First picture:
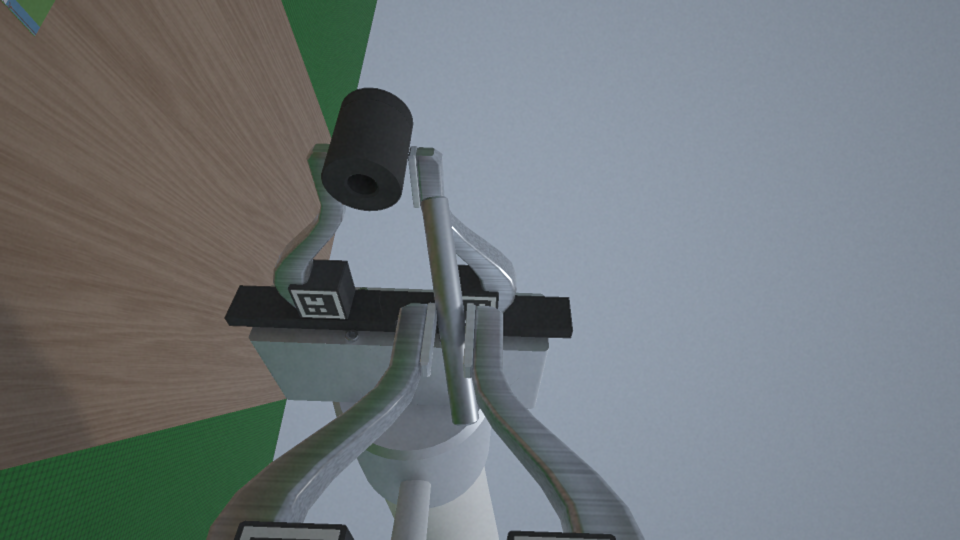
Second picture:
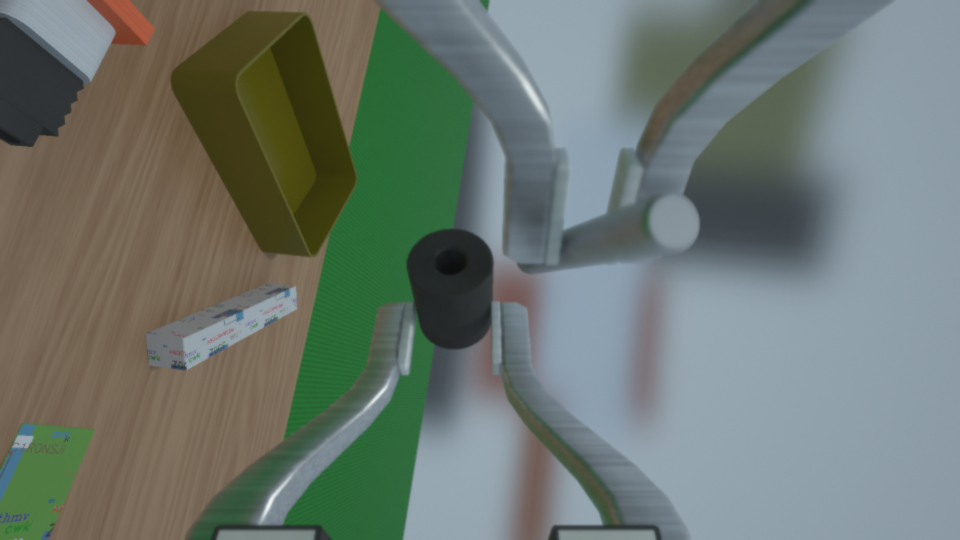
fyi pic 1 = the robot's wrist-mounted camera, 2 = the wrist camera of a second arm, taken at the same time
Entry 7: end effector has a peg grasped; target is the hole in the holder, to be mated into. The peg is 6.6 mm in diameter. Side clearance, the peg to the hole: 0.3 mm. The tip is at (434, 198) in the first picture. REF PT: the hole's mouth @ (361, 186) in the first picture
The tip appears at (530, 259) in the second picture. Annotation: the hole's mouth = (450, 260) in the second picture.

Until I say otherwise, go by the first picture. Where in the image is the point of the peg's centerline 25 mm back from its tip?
(448, 301)

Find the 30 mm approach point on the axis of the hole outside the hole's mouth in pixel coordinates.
(337, 294)

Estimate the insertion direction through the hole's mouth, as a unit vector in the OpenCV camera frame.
[0.03, -0.85, 0.53]

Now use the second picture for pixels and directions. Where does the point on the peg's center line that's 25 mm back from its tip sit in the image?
(572, 248)

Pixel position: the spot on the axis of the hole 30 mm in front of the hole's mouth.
(439, 153)

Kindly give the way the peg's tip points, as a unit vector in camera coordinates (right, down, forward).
[-0.18, 0.04, 0.98]

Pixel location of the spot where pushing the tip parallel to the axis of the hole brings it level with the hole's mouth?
(529, 264)

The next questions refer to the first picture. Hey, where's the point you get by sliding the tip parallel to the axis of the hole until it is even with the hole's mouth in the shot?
(434, 192)

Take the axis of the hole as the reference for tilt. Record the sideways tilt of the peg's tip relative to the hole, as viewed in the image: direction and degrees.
Left, 17°

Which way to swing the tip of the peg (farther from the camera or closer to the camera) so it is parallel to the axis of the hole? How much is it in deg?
30° farther

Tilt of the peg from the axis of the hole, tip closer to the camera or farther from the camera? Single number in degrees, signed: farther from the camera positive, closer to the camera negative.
-30

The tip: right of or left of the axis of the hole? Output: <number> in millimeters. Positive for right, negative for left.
17.1

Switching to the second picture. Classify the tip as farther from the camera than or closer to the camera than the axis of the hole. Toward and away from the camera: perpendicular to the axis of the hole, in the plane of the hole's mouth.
Closer

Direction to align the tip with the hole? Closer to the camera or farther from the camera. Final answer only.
Farther
